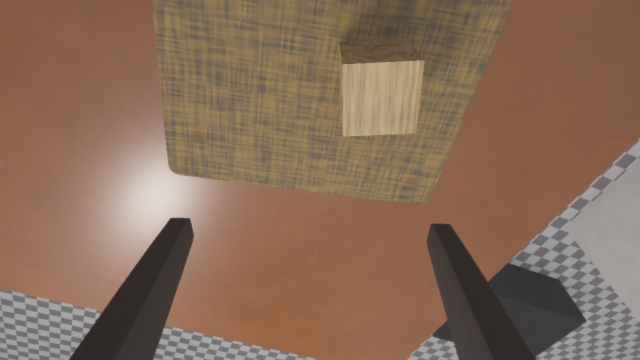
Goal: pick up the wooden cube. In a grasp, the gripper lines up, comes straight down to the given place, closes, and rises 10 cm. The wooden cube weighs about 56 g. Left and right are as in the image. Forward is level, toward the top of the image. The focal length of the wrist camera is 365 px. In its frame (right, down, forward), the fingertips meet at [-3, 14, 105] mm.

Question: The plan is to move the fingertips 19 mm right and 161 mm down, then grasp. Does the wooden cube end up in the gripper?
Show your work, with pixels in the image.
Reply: Open fingertips: [292, 56] and [397, 59]
Their height above the table: 8 mm
Way in: a finger hits the wooden cube at [408, 85].
Answer: No

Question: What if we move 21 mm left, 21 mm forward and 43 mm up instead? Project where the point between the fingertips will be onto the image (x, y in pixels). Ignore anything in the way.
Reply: [173, 321]

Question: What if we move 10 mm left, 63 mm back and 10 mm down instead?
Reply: [288, 325]

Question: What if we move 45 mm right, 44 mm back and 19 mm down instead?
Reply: [427, 278]

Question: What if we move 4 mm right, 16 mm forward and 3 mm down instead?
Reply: [324, 176]

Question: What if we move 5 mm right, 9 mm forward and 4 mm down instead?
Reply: [328, 197]

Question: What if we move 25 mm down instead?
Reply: [312, 178]

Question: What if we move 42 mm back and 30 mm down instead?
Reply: [313, 252]
